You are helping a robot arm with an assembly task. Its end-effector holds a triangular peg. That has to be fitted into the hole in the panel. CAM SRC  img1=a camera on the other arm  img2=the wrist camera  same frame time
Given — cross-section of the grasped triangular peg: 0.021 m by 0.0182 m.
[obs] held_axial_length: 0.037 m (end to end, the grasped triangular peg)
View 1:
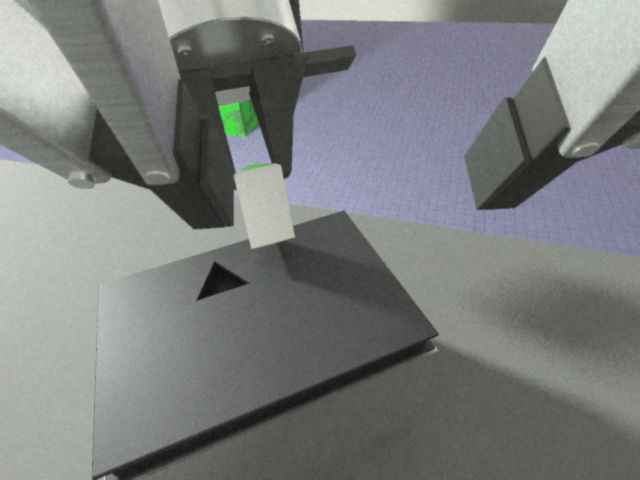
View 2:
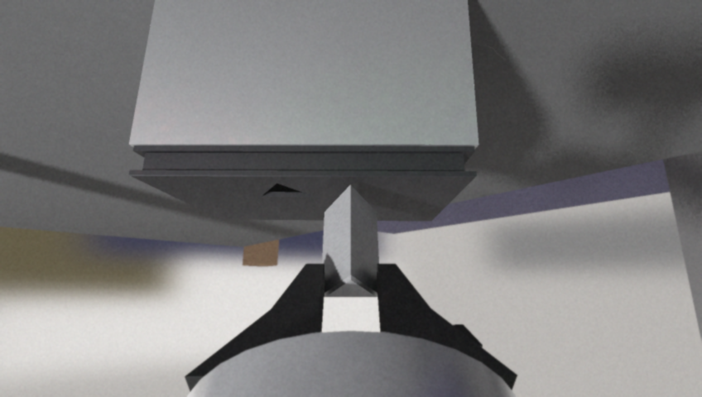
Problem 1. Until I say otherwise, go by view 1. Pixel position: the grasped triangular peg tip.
(271, 240)
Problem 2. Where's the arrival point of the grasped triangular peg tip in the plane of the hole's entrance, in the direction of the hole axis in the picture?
(272, 249)
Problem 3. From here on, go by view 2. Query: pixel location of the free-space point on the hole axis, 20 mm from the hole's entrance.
(281, 239)
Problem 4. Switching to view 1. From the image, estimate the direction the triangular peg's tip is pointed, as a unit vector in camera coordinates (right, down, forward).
[0.16, 0.92, 0.37]
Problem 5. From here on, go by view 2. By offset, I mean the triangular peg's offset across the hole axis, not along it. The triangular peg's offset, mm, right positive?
27 mm
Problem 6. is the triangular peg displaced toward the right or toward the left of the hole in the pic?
toward the right
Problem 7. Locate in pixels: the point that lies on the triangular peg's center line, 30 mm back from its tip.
(350, 273)
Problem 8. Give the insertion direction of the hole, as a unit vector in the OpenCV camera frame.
[0.02, -0.97, 0.24]
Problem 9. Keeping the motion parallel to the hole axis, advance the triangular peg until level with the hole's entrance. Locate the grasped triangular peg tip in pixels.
(350, 186)
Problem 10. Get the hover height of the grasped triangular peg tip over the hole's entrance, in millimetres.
6 mm
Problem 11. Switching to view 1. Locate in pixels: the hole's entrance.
(220, 281)
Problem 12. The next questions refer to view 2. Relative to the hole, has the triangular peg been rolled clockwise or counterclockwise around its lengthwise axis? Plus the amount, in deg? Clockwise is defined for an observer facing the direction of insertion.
clockwise, 2°
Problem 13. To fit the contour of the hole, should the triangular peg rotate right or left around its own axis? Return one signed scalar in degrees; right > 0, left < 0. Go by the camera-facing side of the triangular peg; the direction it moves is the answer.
-2
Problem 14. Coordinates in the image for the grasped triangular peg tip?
(350, 201)
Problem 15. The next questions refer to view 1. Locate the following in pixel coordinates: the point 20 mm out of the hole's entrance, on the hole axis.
(209, 249)
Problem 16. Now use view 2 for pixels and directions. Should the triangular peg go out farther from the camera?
Yes
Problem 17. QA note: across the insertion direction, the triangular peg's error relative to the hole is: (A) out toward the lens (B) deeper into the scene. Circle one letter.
A
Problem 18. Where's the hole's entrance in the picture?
(284, 192)
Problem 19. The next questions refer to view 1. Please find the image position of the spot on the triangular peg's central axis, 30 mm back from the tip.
(257, 180)
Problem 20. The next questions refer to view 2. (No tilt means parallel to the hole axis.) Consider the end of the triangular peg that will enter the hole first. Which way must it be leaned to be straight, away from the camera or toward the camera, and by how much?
Toward the camera, 21°
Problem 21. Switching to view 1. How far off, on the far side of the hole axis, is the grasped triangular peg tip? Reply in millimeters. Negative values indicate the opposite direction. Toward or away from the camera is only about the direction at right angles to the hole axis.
+12
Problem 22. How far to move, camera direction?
12 mm toward the camera.
